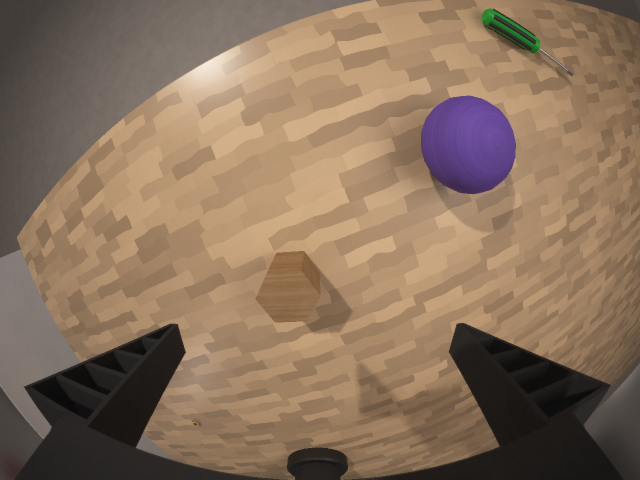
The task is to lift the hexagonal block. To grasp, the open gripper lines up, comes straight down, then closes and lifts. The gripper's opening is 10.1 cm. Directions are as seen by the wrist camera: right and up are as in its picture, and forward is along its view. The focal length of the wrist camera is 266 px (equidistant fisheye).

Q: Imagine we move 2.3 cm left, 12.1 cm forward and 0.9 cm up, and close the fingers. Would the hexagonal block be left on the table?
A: No.

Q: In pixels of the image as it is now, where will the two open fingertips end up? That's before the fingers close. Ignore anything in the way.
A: [228, 274] and [353, 275]
